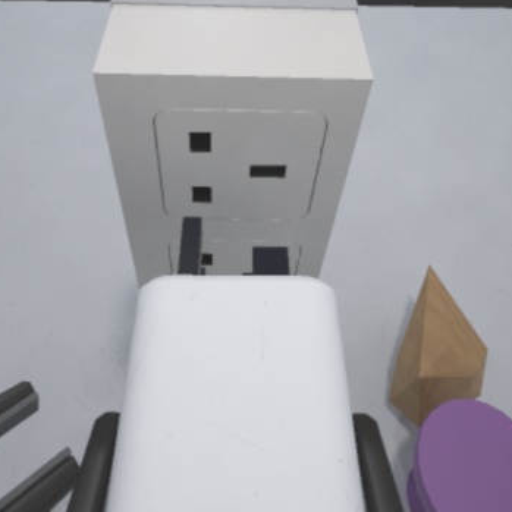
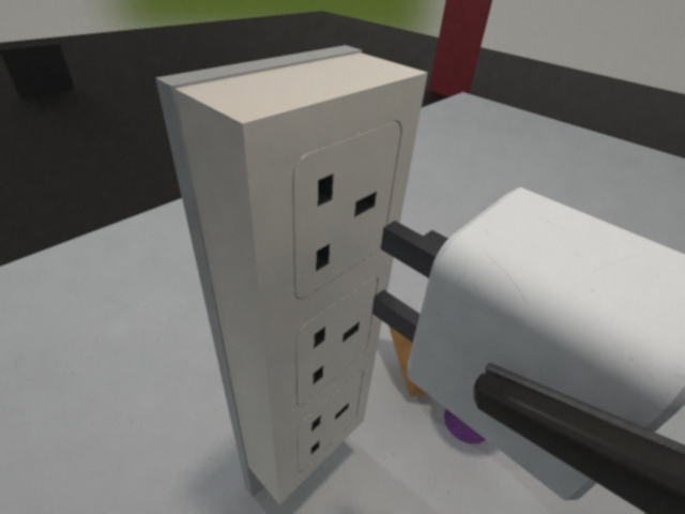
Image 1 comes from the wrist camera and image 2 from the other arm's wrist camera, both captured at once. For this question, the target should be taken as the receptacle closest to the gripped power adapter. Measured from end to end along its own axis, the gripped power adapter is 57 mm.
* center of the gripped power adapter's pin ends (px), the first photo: (237, 249)
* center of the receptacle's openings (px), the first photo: (238, 170)
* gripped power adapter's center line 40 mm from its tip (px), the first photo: (235, 464)
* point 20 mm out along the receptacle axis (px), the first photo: (238, 243)
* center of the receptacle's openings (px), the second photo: (348, 213)
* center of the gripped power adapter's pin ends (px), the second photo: (404, 253)
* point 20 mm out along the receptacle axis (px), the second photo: (404, 245)
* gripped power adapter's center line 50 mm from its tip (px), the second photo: (606, 371)
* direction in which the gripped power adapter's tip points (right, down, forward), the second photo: [-0.72, -0.47, 0.51]
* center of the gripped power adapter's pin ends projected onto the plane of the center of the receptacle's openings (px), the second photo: (347, 219)
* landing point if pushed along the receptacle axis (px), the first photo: (237, 175)
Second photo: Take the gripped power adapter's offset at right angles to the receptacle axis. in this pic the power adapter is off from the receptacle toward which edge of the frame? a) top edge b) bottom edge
b
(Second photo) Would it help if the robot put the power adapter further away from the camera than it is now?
No
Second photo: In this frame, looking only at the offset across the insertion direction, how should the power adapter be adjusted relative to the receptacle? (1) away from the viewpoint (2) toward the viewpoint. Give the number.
2
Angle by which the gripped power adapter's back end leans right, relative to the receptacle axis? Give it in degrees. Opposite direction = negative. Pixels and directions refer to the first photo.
0
